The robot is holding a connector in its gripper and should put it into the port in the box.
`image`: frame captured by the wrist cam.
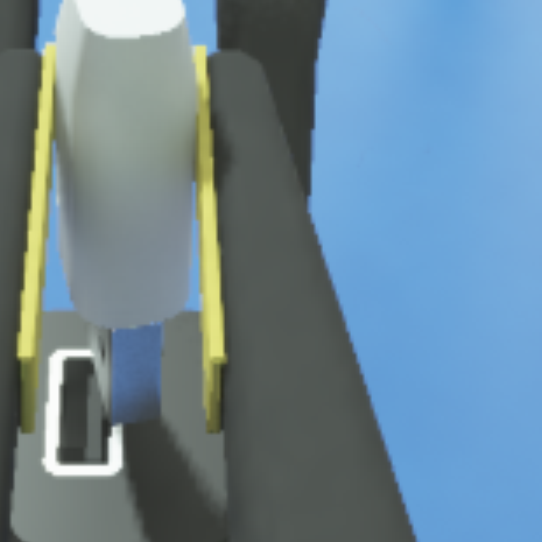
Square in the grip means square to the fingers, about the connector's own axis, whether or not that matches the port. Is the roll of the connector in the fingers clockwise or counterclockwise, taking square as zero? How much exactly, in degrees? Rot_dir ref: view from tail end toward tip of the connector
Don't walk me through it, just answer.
12 degrees counterclockwise
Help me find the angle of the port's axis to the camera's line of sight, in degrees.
42
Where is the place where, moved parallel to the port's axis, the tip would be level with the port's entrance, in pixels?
(120, 419)
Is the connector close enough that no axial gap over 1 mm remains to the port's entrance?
no
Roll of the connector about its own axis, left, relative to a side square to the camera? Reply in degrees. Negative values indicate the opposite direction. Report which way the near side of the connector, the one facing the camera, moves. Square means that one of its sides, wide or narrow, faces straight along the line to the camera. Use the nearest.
-13
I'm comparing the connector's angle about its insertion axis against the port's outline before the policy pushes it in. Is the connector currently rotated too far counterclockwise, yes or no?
Yes.
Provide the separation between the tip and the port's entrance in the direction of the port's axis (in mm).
6.0
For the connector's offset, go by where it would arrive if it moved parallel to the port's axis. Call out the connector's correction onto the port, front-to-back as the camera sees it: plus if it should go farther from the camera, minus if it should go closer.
+1.1 mm
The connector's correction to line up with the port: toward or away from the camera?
Away
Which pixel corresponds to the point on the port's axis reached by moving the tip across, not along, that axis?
(85, 361)
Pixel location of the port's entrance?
(85, 409)
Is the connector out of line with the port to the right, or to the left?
right
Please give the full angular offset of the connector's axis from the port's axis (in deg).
0
